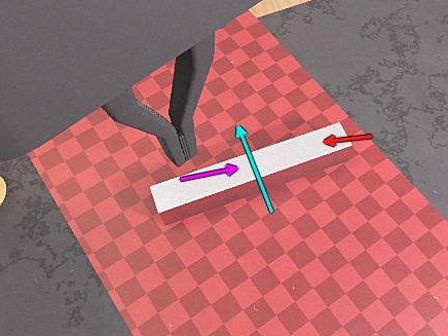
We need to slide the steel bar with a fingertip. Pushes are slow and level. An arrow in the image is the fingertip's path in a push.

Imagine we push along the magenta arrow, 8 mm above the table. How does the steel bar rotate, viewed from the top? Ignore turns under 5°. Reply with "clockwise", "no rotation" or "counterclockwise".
no rotation
